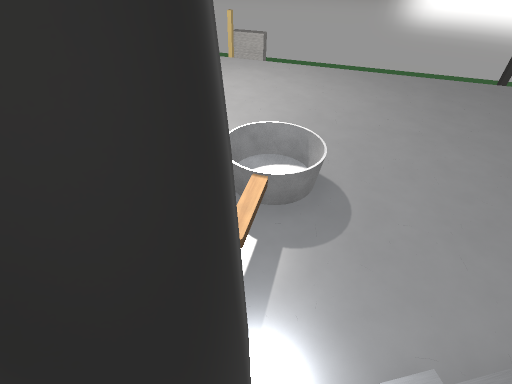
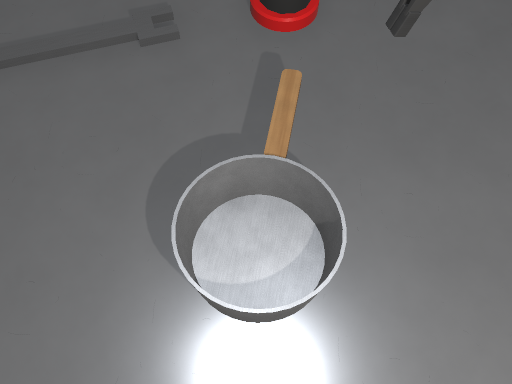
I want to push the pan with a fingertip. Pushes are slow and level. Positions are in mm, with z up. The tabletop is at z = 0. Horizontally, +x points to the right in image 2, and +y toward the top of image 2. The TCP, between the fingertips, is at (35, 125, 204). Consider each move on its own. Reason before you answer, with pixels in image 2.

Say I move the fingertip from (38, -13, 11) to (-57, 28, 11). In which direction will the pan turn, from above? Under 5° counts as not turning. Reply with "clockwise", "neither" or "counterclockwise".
Center of mass: (259, 238)
Path: (369, 286) to (270, 246)
Looking along the push, its line passes 1 mm right of the center of mass.
That leaves almost no lever to turn it.
Answer: neither

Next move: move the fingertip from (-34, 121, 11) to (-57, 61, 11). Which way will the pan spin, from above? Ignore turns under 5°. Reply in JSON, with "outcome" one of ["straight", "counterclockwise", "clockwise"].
Center of mass: (259, 238)
Path: (290, 167) to (269, 216)
Looking along the push, its line passes 1 mm right of the center of mass.
That leaves almost no lever to turn it.
Answer: {"outcome": "straight"}
